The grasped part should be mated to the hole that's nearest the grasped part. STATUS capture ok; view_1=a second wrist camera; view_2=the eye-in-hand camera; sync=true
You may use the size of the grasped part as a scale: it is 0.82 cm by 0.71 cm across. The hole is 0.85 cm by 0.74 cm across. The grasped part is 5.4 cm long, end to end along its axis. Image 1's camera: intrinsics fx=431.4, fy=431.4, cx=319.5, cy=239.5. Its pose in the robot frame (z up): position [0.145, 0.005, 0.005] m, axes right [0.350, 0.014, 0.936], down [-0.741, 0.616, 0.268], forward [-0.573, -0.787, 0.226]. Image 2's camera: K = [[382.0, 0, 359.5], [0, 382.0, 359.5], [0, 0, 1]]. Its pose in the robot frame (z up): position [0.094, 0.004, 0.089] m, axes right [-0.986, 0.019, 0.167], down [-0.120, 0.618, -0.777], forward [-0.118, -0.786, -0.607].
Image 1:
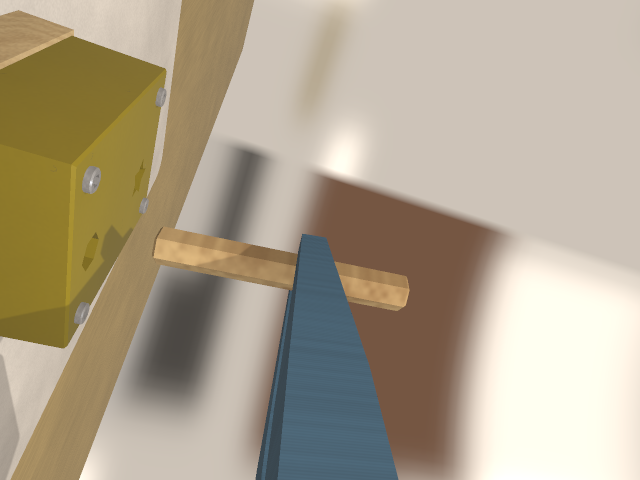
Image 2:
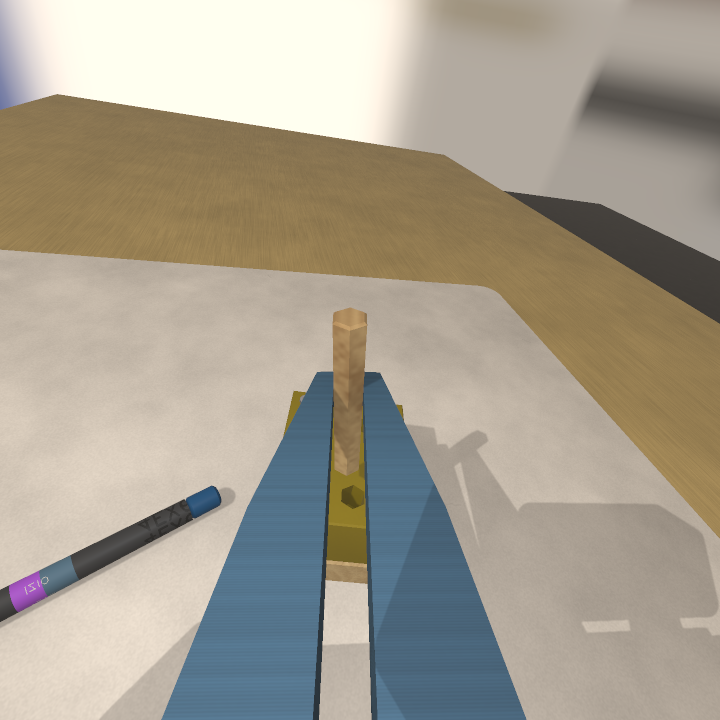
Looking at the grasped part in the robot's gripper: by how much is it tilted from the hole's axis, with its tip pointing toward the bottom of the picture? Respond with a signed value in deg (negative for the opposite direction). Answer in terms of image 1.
+3
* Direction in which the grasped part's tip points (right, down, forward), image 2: [-0.04, 0.75, 0.66]
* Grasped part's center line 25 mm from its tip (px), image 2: [348, 409]
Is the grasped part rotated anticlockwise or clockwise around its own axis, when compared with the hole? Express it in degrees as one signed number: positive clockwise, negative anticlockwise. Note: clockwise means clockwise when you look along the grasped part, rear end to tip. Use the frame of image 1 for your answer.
-2
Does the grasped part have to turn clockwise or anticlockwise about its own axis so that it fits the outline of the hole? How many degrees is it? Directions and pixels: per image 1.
Clockwise, 2 deg
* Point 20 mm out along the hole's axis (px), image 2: [364, 457]
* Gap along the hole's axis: 12.0 mm
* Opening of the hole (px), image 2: [353, 496]
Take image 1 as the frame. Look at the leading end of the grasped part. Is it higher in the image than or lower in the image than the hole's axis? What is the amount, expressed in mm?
Higher, 4.7 mm
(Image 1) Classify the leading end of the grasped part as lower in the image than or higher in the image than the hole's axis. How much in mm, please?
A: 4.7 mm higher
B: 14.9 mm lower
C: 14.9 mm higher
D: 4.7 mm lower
A
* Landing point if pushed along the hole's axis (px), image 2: [341, 487]
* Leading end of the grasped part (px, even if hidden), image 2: [346, 464]
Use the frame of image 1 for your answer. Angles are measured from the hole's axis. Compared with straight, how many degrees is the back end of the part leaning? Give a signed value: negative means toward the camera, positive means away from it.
-8°
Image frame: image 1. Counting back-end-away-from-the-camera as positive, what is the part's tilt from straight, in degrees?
-8 degrees
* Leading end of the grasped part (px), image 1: [157, 244]
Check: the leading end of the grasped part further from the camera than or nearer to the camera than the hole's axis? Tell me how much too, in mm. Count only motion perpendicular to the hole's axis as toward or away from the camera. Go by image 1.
Nearer, 0.5 mm
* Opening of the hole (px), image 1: [90, 251]
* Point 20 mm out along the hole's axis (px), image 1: [189, 276]
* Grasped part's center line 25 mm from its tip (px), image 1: [275, 268]
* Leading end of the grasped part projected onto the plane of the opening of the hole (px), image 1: [97, 229]
